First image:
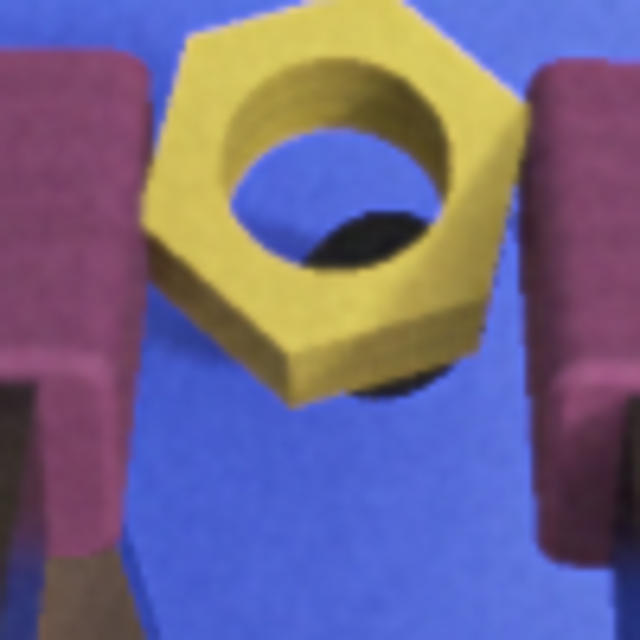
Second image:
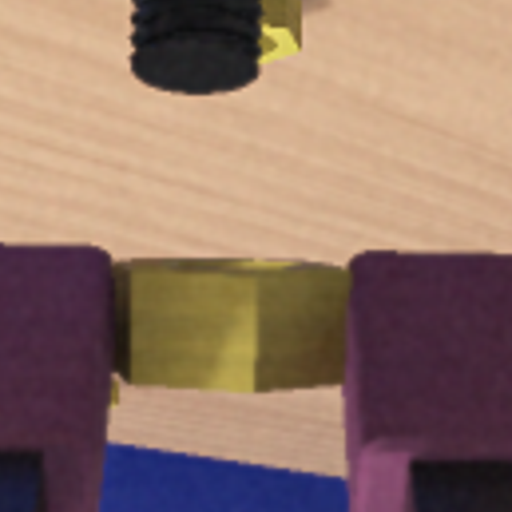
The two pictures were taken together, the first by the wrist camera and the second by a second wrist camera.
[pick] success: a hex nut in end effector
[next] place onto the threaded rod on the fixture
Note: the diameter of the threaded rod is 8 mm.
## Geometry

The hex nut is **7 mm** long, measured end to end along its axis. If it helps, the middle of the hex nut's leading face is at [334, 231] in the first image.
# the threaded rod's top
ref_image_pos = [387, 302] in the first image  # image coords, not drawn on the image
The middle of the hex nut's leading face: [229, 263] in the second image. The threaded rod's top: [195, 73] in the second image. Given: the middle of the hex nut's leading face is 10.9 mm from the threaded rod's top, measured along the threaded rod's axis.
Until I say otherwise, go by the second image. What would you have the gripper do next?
Swing the hex nut's tail end 17.2 degrees nearer to the camera, pivoting on its leading end. Shift the hex nut 2.3 mm to the left and 2.2 mm nearer to the camera. Then push it straight on.
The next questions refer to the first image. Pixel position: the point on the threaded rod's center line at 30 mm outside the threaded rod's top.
[405, 260]
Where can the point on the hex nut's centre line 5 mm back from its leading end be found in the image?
[335, 182]
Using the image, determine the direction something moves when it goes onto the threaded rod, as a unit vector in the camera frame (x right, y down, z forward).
[0.02, 0.06, 1.00]
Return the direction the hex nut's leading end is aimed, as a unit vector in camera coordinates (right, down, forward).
[0.01, 0.35, 0.94]
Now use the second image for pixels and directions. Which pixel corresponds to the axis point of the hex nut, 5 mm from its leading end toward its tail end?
[228, 347]
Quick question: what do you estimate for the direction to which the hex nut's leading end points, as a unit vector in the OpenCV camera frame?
[0.02, -0.99, -0.11]
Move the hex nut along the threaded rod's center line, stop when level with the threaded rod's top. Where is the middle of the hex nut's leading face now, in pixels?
[233, 87]
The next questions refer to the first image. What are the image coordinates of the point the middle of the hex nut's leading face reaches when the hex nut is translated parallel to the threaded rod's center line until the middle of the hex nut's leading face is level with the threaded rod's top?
[334, 249]
